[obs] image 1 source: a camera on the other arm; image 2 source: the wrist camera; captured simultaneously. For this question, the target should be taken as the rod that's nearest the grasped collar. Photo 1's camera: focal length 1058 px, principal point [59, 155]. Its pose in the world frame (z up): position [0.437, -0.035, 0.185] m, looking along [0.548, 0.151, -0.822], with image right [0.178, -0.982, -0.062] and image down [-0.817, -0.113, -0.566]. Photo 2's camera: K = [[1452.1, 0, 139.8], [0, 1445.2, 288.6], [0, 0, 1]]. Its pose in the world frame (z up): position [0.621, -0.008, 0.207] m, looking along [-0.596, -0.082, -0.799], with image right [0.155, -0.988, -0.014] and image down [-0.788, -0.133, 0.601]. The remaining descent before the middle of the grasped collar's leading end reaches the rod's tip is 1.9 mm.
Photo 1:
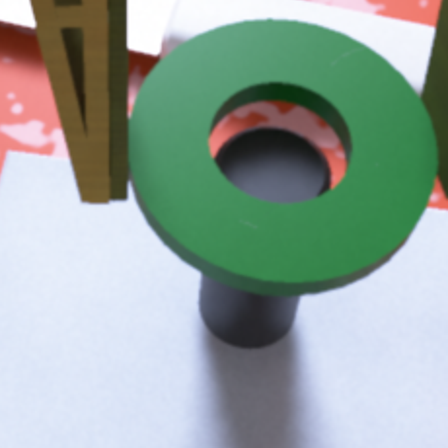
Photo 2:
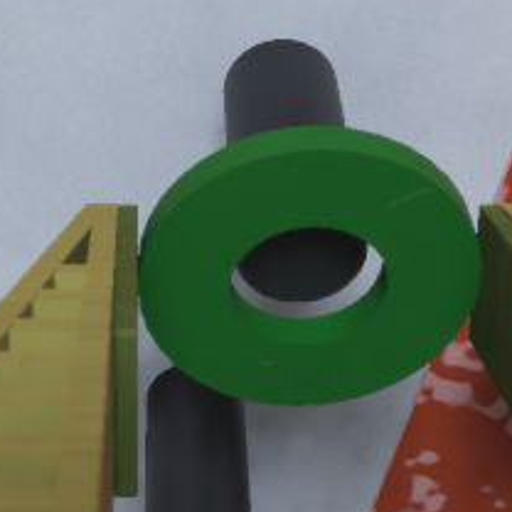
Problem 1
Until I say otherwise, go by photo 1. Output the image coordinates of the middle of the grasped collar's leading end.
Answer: [275, 158]
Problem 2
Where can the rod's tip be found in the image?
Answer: [272, 169]
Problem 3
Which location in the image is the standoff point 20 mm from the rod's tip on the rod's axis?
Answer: [289, 78]
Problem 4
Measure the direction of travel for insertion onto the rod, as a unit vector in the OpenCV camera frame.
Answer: [0.06, 0.57, 0.82]
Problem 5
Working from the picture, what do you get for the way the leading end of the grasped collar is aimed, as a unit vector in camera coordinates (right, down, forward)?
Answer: [0.05, 0.50, 0.87]
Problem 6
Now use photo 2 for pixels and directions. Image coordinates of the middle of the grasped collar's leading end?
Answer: [305, 261]
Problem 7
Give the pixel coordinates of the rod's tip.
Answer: [301, 255]
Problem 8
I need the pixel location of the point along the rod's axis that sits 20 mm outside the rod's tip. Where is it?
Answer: [314, 359]
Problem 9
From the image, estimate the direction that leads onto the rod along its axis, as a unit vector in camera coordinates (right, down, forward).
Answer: [0.01, -0.60, 0.80]
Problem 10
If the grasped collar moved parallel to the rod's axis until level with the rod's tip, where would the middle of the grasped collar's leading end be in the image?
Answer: [304, 252]
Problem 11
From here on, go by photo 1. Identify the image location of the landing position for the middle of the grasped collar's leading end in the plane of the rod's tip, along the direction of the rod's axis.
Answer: [274, 166]
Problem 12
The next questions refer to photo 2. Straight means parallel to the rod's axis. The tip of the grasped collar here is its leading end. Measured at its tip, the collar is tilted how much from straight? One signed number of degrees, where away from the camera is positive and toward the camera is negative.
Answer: -5°
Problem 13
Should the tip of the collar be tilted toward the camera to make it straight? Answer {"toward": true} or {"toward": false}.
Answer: {"toward": false}
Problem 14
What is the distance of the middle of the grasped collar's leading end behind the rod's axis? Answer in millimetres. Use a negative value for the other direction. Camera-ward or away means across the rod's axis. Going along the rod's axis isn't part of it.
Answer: 0
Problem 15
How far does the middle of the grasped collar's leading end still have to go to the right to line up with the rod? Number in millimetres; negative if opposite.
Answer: 0
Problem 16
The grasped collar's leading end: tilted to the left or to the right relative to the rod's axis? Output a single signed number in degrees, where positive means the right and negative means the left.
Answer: 0
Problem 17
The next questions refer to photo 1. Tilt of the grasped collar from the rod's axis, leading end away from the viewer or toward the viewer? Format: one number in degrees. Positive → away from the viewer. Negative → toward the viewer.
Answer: 4
